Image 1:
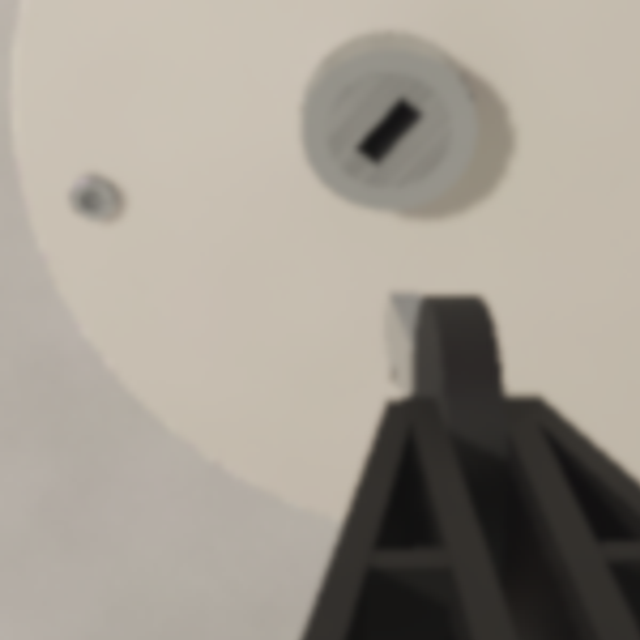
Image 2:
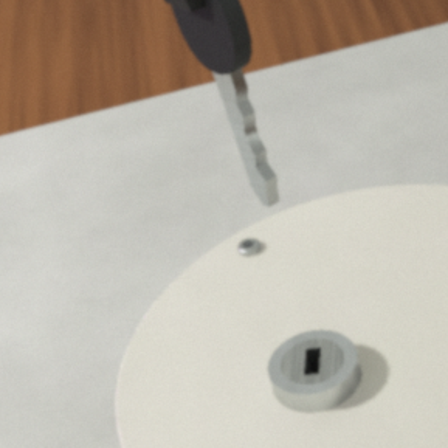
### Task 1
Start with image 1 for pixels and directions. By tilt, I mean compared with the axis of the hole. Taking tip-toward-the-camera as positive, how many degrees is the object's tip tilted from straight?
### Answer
-15 degrees
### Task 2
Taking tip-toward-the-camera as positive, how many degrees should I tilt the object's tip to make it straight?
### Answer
15 degrees
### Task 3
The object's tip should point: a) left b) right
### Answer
b
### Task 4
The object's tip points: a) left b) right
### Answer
a
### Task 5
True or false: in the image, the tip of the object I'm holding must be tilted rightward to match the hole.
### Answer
True
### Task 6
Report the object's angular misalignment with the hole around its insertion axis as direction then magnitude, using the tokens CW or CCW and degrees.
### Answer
CCW 39
